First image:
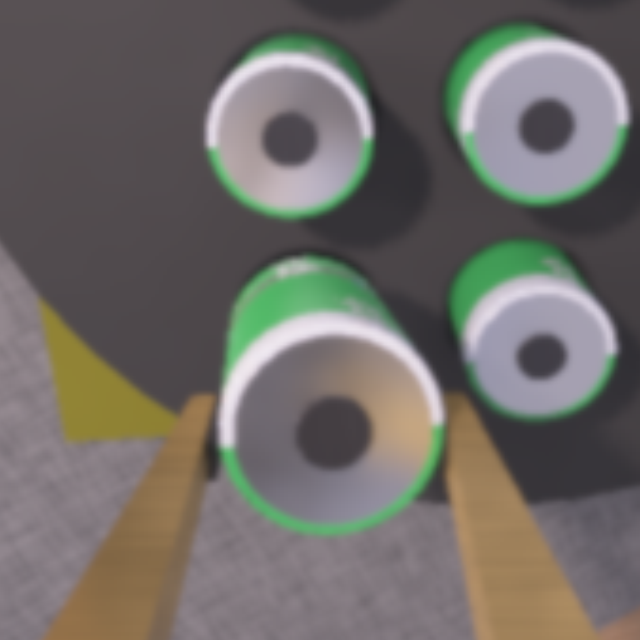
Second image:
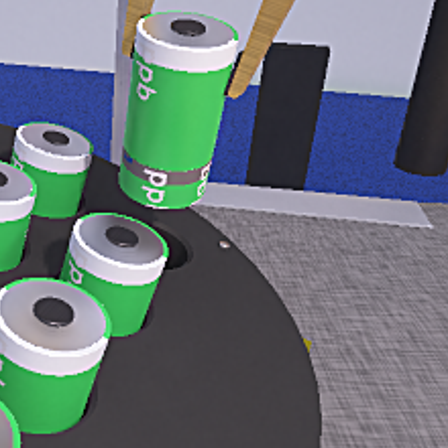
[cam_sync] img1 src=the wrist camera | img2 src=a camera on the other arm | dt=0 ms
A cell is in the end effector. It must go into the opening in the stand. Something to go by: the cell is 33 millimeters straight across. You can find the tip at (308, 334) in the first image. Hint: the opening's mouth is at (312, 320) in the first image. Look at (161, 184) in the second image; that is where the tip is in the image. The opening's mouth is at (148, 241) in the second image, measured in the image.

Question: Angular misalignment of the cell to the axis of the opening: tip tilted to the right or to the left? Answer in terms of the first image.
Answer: left
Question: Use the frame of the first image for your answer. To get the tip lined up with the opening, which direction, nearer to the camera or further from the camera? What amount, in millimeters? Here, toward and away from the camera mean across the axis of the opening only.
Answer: further, 10.4 mm
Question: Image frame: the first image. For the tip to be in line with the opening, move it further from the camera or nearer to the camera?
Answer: further
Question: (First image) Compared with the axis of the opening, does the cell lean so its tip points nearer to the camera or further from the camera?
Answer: further
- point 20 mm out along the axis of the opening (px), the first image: (309, 355)
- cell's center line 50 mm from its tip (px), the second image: (182, 61)
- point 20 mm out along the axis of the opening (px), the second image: (163, 201)
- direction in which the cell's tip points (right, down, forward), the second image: [-0.06, 0.76, 0.64]
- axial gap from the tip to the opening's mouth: 31.4 mm
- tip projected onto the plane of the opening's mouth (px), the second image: (138, 250)
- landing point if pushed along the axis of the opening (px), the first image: (313, 281)
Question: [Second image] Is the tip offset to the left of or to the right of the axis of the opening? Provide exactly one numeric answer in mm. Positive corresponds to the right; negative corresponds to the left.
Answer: -2.8
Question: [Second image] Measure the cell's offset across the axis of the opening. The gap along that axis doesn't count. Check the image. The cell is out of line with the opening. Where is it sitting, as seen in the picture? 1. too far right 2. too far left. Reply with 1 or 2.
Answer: 2
